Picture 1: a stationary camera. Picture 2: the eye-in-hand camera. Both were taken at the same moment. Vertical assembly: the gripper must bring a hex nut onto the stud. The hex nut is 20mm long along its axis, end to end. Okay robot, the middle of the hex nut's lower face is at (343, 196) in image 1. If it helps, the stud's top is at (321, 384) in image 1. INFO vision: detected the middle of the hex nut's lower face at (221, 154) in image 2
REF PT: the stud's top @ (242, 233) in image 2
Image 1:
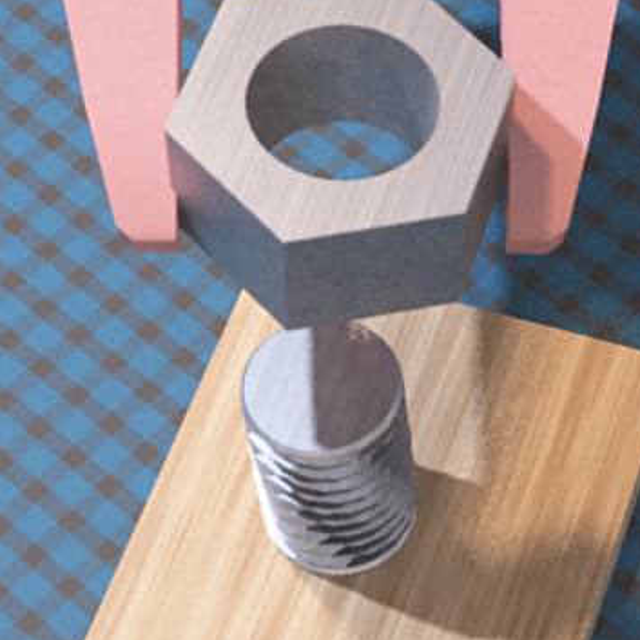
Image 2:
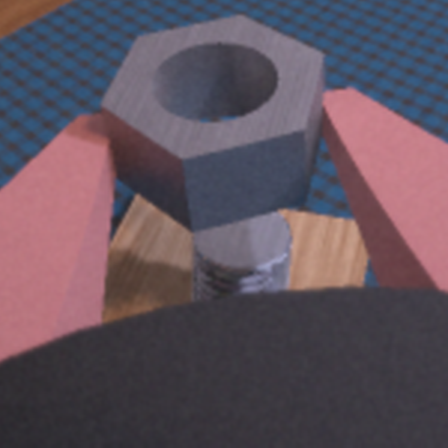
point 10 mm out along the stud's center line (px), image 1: (314, 346)
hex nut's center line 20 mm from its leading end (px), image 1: (343, 103)
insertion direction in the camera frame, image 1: [0.01, 0.51, 0.86]
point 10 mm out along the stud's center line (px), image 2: (243, 205)
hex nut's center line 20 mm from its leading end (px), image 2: (214, 81)
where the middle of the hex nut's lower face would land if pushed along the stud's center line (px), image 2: (220, 258)
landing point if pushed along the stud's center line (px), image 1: (362, 337)
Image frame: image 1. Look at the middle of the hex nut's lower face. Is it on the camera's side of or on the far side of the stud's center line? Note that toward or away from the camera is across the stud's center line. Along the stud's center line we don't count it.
far side
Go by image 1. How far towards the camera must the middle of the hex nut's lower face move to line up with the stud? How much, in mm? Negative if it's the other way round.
6.7
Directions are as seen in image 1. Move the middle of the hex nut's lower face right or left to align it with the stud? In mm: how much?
left, 6.7 mm
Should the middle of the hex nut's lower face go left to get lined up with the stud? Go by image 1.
yes
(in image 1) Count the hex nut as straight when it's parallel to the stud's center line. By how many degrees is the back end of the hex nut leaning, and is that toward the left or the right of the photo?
4°, toward the right.
